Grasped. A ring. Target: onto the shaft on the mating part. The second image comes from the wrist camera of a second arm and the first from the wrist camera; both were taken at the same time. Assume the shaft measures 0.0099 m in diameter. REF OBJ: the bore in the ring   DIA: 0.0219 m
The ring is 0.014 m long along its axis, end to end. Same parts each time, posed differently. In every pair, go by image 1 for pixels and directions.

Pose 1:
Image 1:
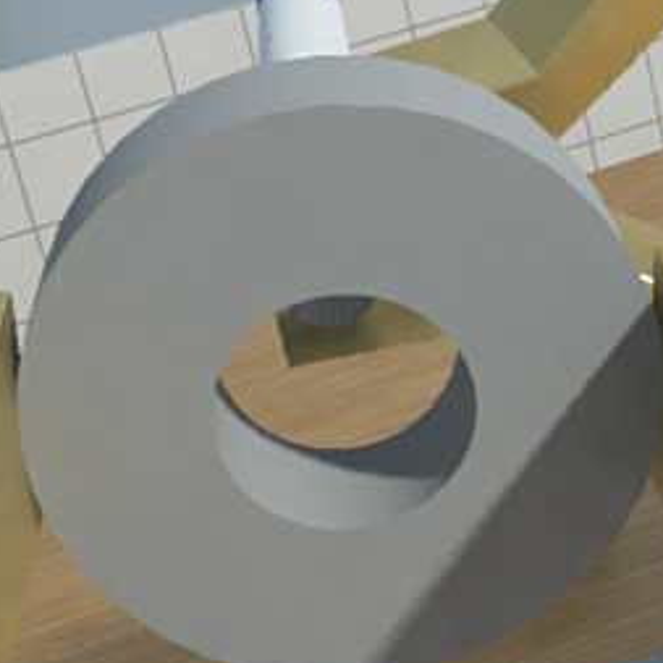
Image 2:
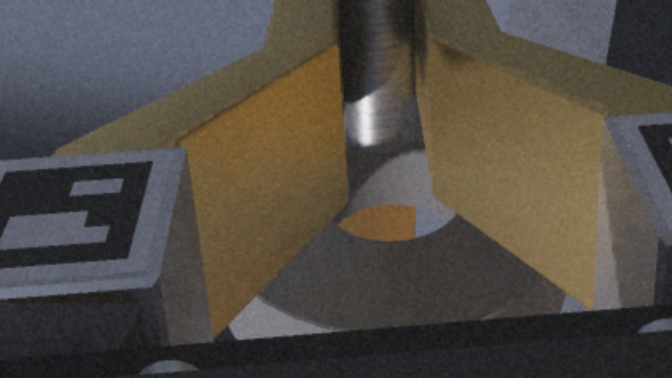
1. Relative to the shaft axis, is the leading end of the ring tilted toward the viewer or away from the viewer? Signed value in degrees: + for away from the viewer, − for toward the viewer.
0
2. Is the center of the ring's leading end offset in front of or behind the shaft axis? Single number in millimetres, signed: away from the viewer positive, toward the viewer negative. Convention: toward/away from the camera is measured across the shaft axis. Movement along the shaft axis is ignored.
1.4
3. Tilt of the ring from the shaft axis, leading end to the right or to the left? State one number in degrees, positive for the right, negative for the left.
0
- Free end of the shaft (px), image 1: (329, 279)

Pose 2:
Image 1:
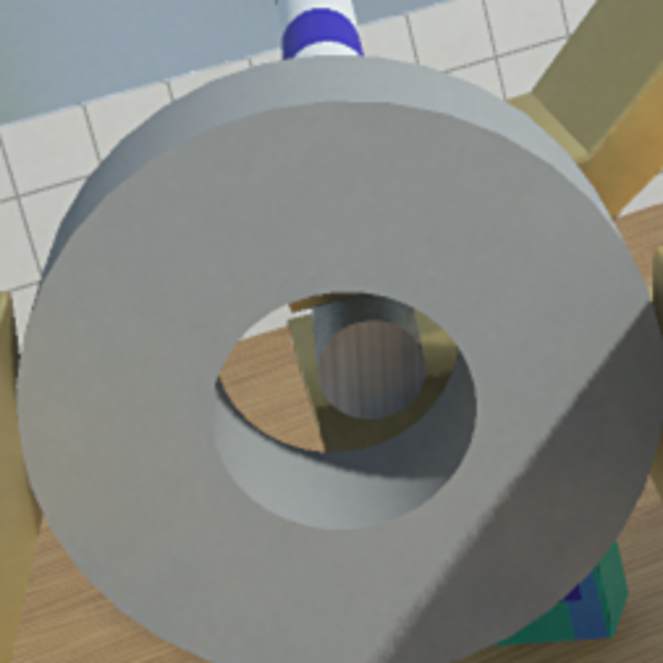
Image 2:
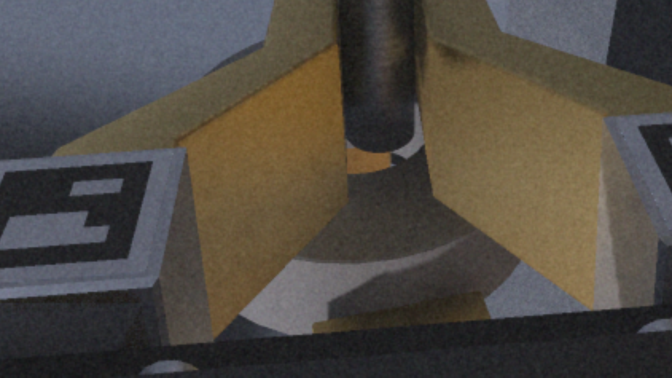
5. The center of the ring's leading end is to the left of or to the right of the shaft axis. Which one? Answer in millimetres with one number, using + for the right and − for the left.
-2.8
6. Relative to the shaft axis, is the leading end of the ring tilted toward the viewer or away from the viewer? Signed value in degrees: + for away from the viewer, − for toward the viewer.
0
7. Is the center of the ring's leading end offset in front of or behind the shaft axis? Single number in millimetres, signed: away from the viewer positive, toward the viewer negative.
-3.3
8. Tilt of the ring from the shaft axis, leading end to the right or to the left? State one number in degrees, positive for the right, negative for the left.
0
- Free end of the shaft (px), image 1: (371, 370)

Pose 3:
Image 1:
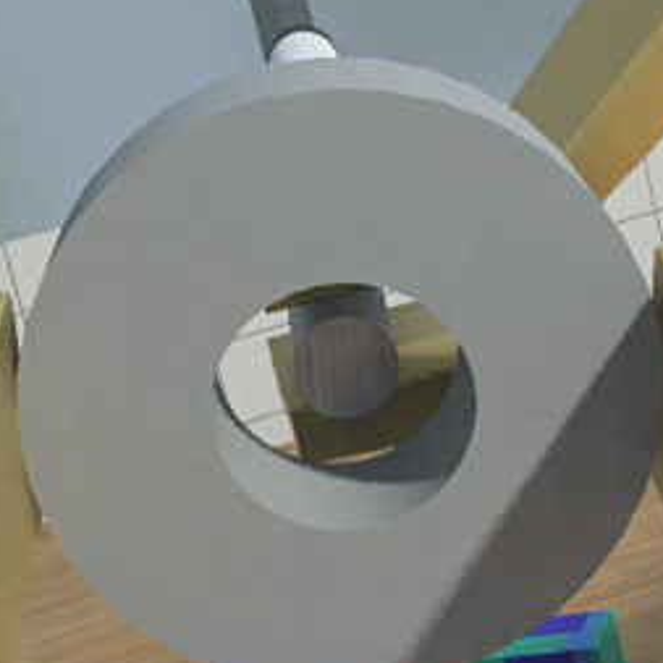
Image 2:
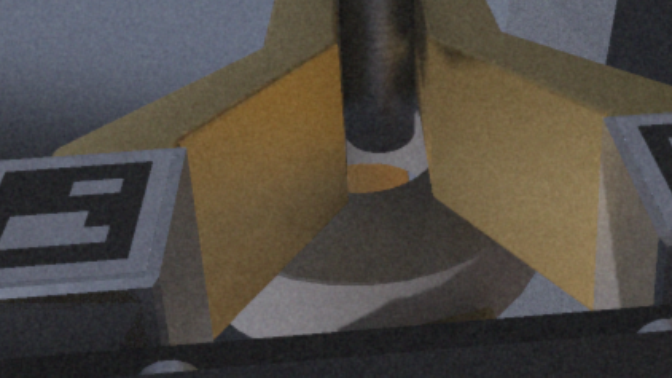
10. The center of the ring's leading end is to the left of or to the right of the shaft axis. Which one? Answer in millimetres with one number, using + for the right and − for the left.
-0.6
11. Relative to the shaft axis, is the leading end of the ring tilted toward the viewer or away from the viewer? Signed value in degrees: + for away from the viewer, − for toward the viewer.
0
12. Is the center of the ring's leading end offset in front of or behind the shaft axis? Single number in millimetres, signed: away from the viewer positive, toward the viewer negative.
-2.4
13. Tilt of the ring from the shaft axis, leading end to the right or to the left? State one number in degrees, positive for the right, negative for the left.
0
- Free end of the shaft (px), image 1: (345, 368)

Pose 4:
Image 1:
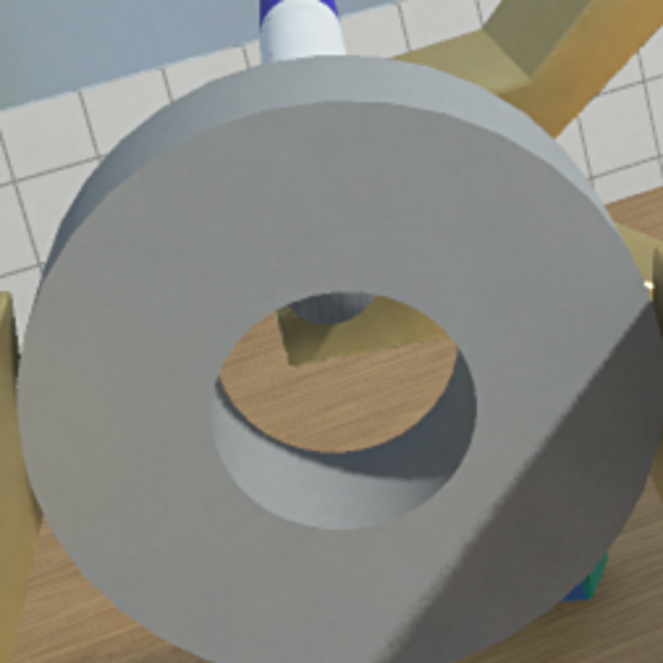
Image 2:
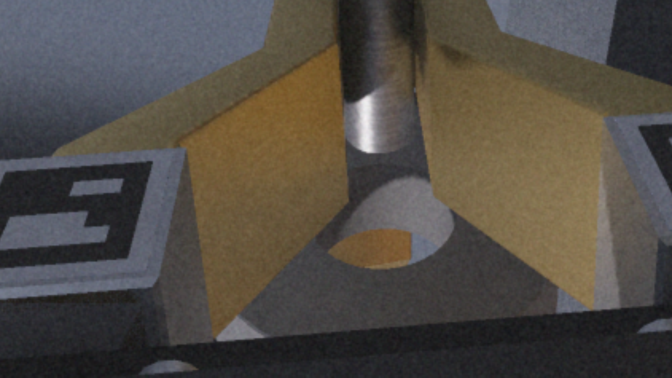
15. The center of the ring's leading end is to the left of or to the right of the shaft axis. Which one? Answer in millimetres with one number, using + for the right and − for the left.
0.0
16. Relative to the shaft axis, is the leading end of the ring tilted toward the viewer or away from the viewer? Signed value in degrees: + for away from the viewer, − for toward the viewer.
0
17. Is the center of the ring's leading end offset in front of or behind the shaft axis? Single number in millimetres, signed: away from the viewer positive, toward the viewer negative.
0.0
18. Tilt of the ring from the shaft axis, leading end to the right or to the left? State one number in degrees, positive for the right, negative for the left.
0
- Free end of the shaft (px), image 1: (328, 278)
